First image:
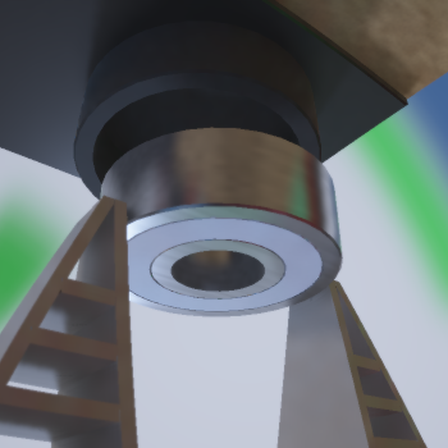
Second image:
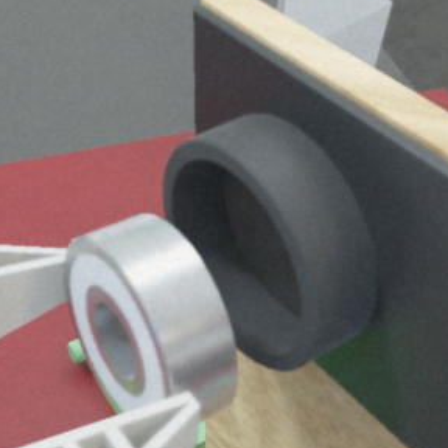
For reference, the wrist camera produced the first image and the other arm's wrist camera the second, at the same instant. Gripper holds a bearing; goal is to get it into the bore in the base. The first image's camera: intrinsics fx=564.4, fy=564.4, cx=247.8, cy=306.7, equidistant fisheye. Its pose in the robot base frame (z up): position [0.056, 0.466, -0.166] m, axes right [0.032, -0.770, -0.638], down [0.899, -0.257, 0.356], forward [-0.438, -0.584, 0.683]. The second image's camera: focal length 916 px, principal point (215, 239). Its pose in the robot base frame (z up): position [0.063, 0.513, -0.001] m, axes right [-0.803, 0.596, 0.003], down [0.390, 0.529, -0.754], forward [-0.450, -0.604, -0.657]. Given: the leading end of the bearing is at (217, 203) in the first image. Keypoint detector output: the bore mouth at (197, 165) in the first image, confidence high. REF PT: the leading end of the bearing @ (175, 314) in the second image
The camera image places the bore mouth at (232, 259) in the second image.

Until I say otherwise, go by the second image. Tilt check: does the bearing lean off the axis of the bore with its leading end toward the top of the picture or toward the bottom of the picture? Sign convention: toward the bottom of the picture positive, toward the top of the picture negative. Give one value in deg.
3.6
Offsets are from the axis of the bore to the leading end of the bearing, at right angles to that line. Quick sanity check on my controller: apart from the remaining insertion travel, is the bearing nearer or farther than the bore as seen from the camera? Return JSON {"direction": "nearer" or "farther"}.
{"direction": "farther"}
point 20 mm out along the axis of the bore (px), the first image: (195, 265)
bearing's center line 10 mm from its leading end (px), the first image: (217, 261)
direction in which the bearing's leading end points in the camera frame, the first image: [-0.02, -0.93, 0.38]
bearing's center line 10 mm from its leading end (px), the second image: (123, 337)
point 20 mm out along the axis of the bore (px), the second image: (131, 309)
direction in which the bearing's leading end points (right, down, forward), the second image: [0.82, -0.33, 0.46]
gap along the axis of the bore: 11.8 mm
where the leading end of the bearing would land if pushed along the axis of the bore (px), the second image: (232, 285)
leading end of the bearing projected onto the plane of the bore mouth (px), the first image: (217, 146)
